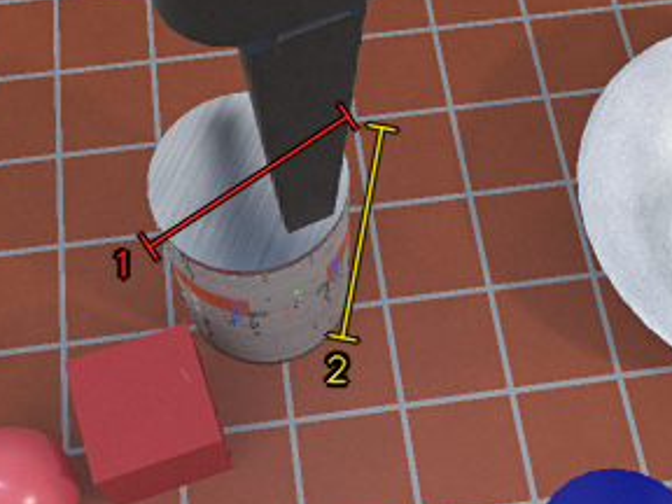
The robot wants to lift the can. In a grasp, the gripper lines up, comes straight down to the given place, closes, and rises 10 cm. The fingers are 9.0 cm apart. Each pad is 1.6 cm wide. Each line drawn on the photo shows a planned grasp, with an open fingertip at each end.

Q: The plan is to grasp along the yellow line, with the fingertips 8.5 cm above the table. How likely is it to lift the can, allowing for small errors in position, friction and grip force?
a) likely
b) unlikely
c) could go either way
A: b
